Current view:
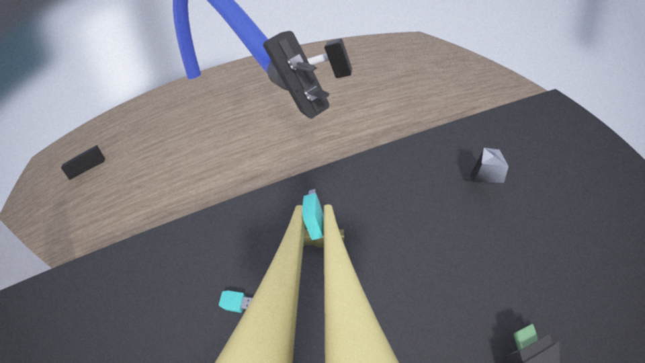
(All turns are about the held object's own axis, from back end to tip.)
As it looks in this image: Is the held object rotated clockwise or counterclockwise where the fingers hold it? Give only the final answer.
counterclockwise
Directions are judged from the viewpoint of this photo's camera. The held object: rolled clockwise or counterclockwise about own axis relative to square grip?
counterclockwise
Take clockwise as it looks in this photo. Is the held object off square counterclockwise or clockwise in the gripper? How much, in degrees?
counterclockwise, 15°
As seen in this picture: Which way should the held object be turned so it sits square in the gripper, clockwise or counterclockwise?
clockwise
